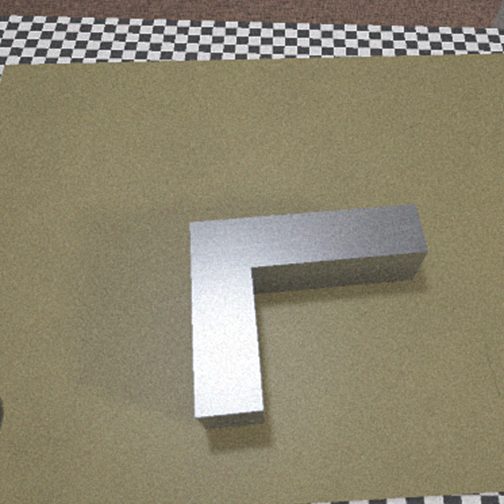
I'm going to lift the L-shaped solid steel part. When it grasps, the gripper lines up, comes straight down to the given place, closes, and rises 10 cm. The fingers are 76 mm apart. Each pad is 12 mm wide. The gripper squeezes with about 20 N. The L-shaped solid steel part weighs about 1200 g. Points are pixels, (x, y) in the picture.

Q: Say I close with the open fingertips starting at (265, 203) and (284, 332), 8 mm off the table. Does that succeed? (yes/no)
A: yes
